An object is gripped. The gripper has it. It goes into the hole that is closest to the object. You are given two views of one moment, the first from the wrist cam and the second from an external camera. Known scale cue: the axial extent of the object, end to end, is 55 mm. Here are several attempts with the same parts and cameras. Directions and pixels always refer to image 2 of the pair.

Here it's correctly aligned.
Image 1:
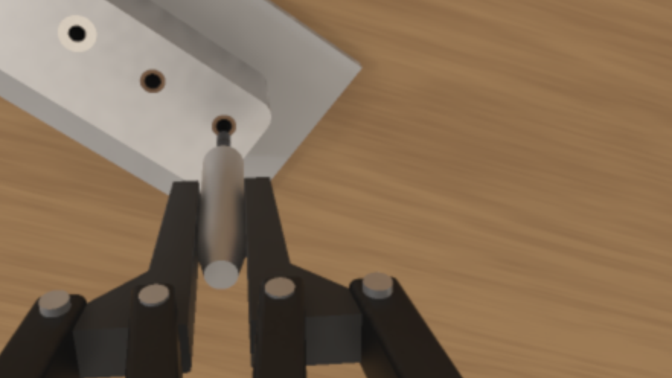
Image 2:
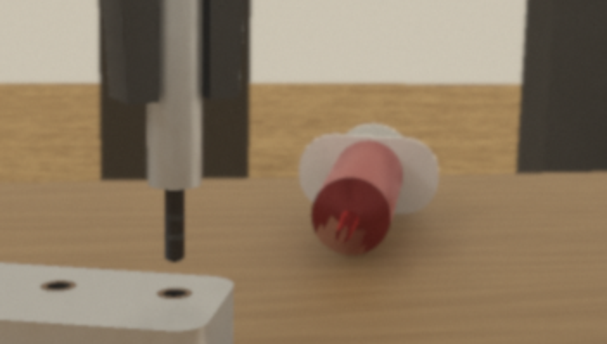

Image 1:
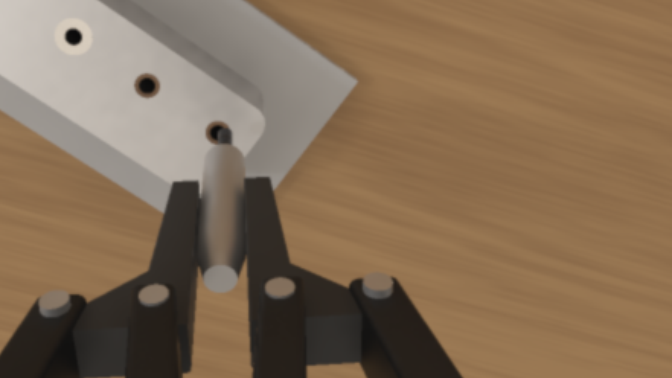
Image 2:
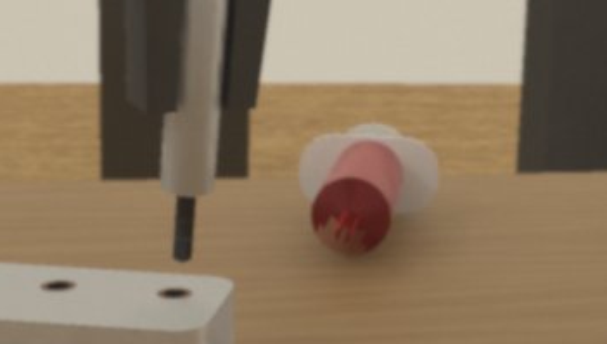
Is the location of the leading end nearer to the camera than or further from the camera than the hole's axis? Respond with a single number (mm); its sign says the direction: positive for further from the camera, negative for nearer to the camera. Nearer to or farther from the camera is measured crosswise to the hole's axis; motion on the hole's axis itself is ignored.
2

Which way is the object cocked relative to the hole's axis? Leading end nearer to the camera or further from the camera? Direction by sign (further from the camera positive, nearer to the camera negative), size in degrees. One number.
8

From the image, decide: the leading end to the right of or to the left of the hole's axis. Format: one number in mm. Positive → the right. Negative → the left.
1
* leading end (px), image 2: (182, 259)
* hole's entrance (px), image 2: (174, 293)
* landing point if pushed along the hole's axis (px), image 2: (182, 288)

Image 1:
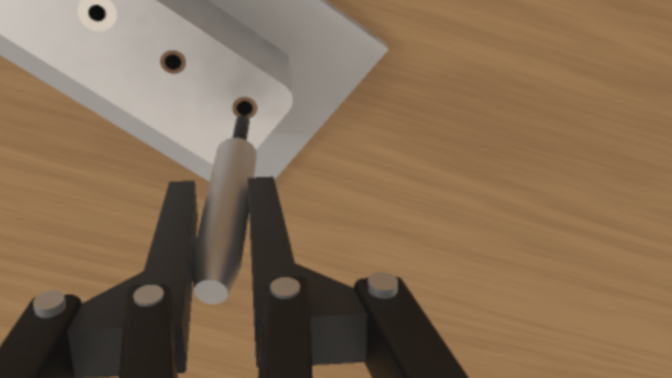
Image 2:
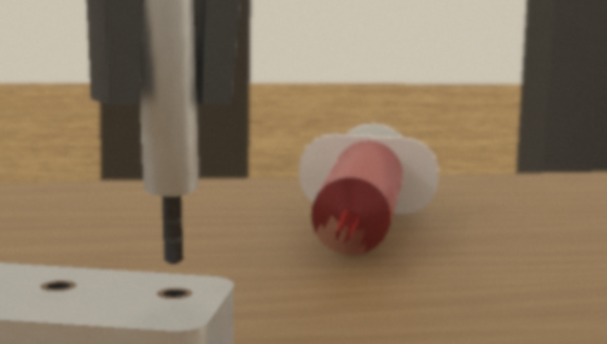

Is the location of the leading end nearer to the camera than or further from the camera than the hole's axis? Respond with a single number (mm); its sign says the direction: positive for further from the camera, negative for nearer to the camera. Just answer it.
0

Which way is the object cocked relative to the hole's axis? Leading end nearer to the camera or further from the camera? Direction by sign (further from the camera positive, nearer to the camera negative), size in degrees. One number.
6

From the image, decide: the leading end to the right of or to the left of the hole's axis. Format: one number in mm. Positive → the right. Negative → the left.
0
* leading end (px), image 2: (173, 261)
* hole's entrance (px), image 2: (174, 293)
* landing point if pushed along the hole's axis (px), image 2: (173, 293)
